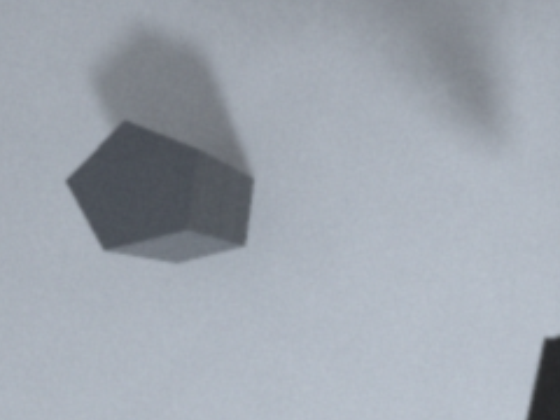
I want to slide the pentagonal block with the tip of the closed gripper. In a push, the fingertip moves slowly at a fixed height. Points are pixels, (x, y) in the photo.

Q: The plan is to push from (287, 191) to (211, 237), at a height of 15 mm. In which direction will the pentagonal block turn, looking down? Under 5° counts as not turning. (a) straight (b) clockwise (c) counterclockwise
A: b
